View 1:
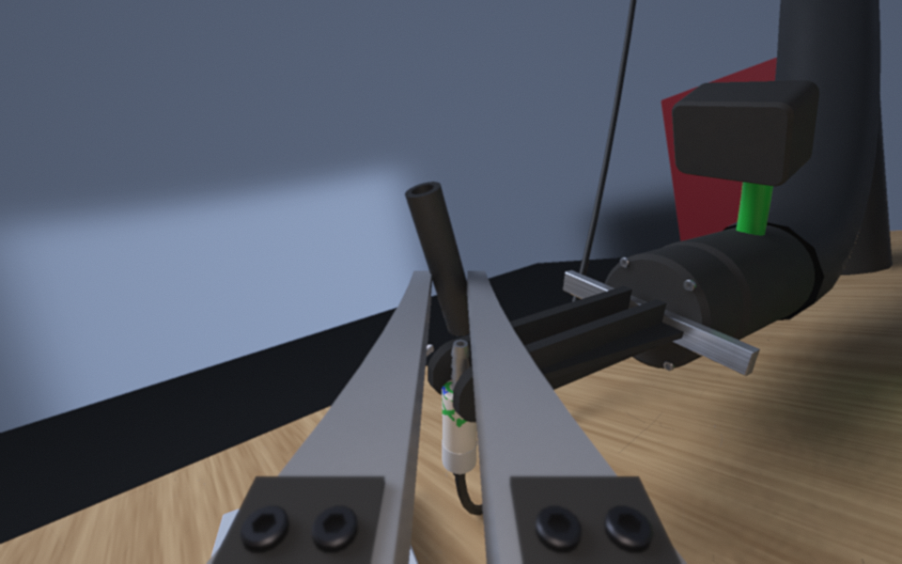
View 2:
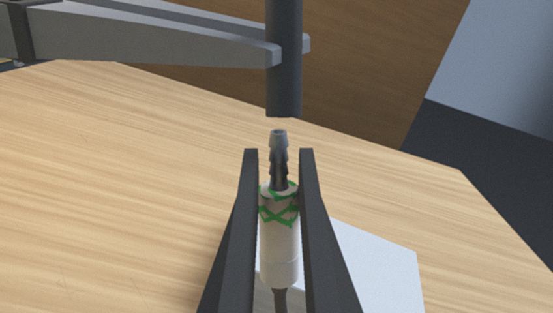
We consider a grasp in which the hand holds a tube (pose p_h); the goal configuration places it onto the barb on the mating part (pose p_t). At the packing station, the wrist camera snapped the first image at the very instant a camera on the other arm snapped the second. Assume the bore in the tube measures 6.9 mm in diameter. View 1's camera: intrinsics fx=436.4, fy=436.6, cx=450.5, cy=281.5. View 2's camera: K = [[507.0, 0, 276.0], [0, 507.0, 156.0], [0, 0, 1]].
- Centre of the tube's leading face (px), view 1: (463, 326)
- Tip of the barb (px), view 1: (460, 343)
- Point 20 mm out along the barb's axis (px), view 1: (461, 292)
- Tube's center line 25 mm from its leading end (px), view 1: (445, 266)
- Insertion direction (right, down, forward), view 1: [0.00, 0.92, 0.40]
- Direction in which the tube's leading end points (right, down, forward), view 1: [0.24, 0.82, 0.52]
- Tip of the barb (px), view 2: (278, 131)
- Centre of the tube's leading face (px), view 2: (283, 116)
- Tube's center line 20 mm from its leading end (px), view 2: (283, 48)
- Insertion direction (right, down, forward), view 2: [0.01, 0.91, 0.41]
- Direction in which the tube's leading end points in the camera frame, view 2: [0.00, 0.99, 0.14]
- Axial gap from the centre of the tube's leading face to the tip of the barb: 5.6 mm
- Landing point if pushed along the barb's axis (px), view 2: (283, 134)
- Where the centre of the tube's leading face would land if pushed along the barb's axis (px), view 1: (463, 340)
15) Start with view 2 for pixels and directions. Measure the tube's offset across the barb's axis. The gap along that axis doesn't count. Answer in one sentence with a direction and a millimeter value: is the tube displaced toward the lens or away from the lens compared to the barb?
It is displaced 2.1 mm toward the lens.
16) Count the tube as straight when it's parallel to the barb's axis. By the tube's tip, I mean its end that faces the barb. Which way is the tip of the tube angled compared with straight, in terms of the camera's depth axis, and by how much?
Toward the camera, 16.5°
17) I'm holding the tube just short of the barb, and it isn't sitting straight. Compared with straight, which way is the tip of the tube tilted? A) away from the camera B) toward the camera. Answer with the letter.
B
